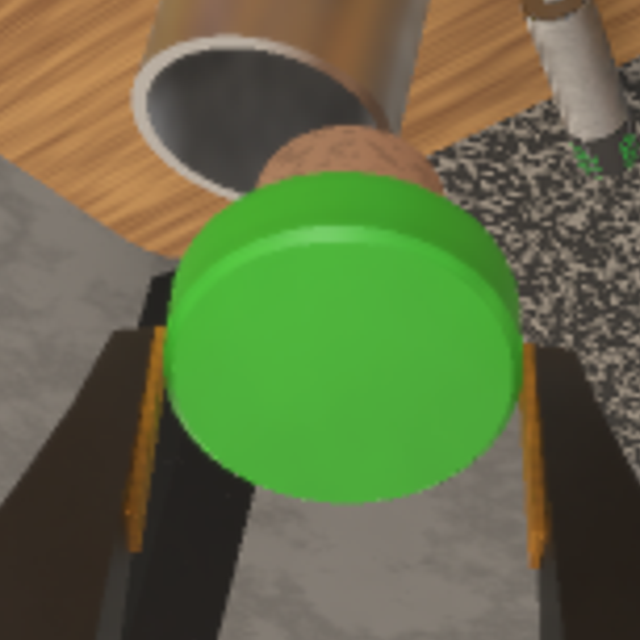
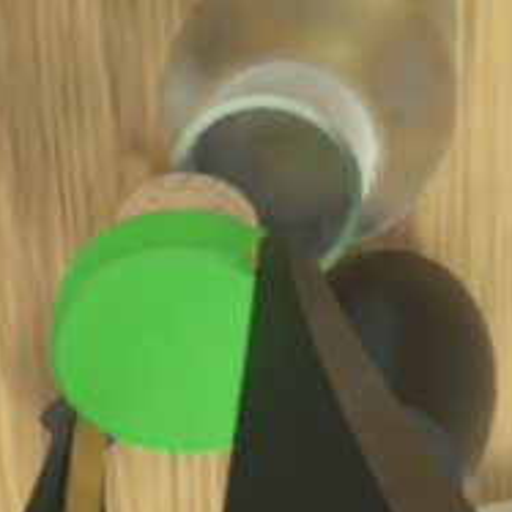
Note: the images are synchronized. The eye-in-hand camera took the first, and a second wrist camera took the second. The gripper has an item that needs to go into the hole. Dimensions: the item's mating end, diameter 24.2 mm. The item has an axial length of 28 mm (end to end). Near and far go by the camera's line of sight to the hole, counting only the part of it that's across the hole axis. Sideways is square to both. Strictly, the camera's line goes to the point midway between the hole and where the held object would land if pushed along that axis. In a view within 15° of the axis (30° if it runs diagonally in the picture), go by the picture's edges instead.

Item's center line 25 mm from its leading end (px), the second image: (182, 347)
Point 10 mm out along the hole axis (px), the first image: (242, 205)
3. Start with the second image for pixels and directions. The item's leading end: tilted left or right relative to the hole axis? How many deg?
Left, 15.8 deg
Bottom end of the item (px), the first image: (349, 207)
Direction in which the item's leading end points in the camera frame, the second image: [0.02, -0.67, 0.74]
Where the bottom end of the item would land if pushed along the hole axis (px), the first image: (359, 168)
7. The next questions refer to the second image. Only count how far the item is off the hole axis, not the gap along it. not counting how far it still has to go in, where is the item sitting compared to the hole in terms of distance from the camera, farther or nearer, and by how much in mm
farther, 8.7 mm
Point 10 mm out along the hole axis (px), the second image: (254, 212)
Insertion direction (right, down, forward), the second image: [0.17, -0.38, 0.91]
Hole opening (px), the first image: (262, 128)
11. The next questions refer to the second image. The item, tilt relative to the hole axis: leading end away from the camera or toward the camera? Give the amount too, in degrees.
Toward, 14.1 deg
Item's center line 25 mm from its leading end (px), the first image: (343, 360)
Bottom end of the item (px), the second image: (187, 233)
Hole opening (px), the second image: (263, 194)
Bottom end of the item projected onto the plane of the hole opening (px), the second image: (193, 223)
